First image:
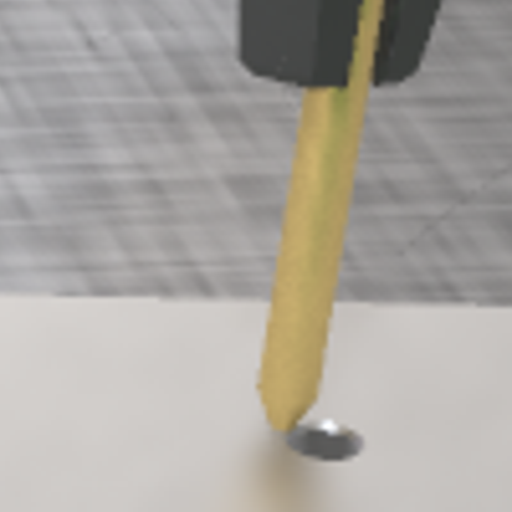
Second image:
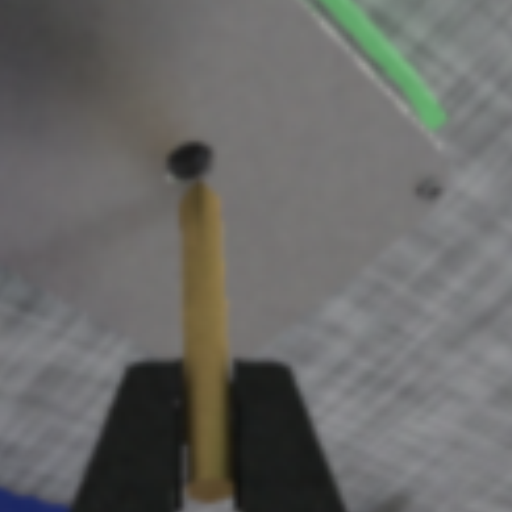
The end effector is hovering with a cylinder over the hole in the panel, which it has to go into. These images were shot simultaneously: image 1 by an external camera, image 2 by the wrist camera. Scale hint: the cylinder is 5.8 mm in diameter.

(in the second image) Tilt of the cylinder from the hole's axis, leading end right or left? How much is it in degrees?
Right, 14.4 deg

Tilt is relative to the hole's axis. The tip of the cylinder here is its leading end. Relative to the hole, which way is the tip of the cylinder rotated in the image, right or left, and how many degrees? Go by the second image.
Right, 14.4 degrees

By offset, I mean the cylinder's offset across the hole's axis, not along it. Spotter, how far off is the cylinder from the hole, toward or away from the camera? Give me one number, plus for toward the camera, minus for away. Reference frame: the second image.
-4.2 mm

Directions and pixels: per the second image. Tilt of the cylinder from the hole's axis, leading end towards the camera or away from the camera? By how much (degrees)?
Towards, 0.5 deg

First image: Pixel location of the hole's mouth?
(325,441)

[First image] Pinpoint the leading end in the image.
(281,428)

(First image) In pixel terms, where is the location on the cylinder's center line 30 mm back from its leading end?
(333,110)

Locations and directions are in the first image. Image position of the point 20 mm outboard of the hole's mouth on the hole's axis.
(348,245)

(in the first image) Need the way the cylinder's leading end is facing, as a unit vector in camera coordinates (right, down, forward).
[-0.13, 0.95, 0.28]

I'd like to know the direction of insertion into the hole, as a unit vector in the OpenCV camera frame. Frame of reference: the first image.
[-0.06, 0.86, 0.50]

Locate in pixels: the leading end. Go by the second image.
(199,187)

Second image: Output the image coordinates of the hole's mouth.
(189,164)

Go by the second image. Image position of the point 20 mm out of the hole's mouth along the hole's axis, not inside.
(229,258)

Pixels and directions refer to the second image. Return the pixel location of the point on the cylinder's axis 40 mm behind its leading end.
(208,420)

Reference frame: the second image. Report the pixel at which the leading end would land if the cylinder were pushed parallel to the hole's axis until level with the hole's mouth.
(198,185)

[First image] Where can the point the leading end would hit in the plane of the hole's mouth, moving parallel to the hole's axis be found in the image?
(281,432)

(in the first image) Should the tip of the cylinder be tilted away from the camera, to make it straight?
Yes

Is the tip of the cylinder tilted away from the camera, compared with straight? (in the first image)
No
